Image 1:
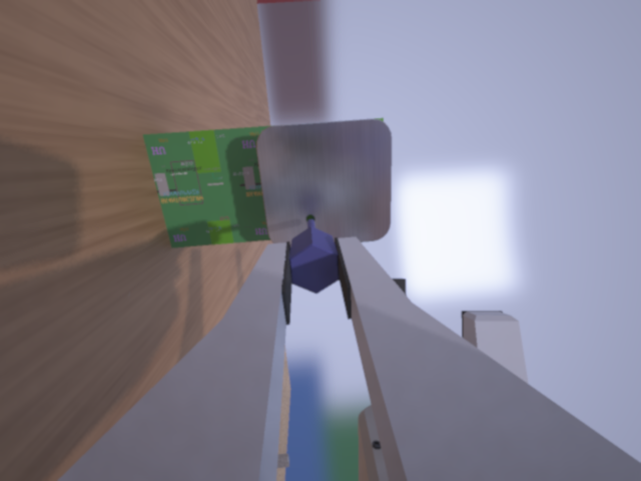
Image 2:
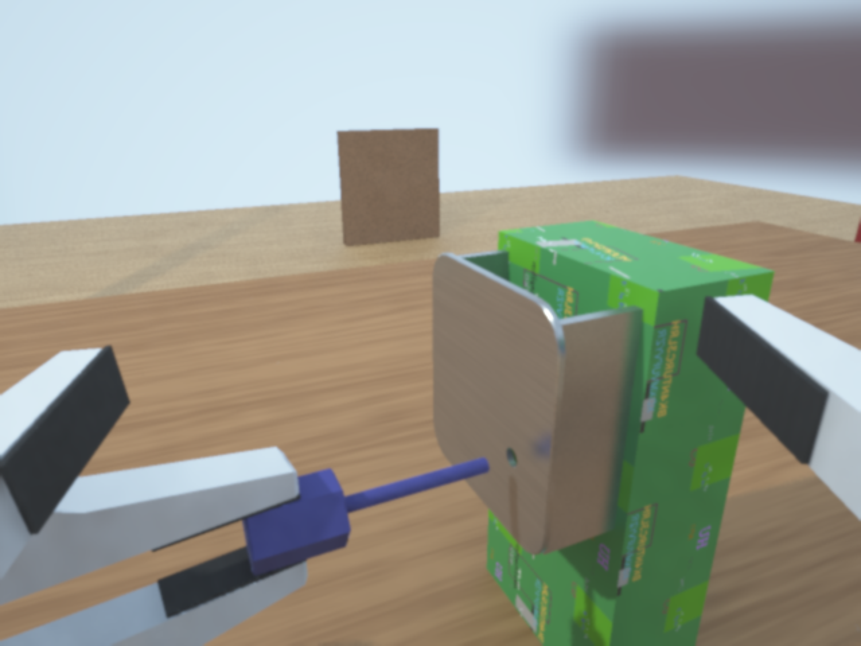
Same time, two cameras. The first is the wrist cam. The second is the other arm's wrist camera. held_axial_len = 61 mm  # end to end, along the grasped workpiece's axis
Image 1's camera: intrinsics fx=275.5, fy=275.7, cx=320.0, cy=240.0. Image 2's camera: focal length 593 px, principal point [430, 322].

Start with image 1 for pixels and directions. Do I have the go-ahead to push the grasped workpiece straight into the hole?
Yes. It's lined up and straight, so slide it straight in.

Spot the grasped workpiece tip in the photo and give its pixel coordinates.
[310, 222]

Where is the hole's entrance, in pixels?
[310, 219]

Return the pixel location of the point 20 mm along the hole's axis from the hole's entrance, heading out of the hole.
[311, 228]

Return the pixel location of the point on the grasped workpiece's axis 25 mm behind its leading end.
[312, 236]

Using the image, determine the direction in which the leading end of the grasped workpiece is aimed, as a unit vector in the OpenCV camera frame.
[-0.05, -0.32, 0.95]

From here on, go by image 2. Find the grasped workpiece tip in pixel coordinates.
[485, 464]

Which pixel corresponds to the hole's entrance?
[511, 457]

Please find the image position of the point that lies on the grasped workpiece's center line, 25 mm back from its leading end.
[397, 490]

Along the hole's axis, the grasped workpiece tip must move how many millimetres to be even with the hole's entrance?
8 mm

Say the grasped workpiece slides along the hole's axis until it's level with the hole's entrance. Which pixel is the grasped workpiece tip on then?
[511, 457]

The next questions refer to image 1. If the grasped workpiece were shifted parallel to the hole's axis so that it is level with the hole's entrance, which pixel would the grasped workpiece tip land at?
[310, 219]
